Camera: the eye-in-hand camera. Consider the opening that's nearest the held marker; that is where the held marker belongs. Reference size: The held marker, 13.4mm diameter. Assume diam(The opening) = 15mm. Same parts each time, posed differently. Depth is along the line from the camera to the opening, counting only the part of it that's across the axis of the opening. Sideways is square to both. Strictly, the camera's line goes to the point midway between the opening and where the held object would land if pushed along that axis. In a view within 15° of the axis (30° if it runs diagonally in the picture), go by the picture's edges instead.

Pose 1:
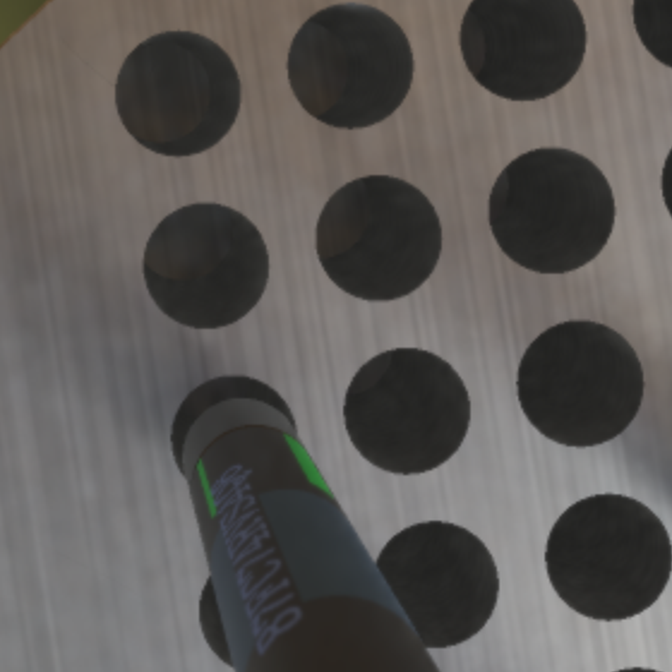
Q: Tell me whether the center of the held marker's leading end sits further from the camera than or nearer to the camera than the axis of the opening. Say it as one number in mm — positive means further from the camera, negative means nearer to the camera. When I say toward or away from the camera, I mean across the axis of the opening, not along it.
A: 0

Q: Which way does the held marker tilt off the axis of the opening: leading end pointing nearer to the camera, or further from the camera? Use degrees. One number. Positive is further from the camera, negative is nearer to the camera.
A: 0

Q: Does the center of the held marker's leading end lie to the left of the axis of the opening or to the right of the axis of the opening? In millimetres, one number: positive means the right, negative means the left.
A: 0
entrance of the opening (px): (234, 438)

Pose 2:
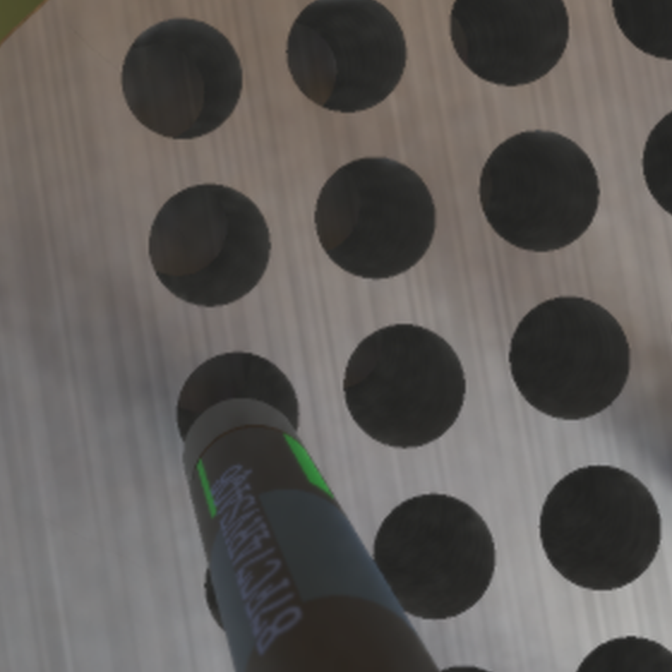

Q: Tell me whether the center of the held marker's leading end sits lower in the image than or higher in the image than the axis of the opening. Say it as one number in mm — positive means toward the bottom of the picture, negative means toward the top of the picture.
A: 2

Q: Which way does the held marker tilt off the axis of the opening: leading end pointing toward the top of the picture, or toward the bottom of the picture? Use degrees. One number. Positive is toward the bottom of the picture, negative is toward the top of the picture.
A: -3

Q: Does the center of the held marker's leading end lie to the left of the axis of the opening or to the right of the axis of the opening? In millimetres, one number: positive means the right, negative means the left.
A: -1
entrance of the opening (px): (237, 414)

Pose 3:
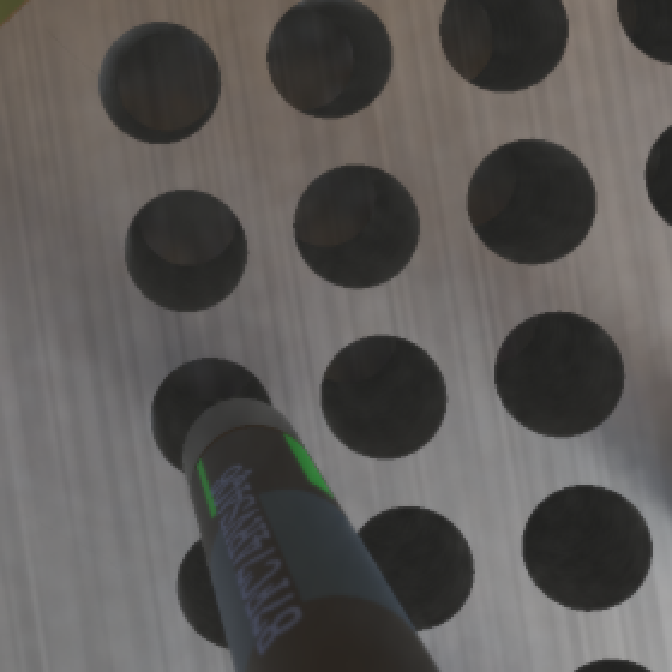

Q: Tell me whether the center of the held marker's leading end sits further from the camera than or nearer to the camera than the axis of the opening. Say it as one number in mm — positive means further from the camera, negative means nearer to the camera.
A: 1

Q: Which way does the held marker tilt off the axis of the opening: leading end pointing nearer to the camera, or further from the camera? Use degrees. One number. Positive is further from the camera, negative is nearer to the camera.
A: 0

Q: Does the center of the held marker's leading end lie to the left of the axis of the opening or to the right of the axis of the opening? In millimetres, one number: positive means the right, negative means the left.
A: 3
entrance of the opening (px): (212, 419)
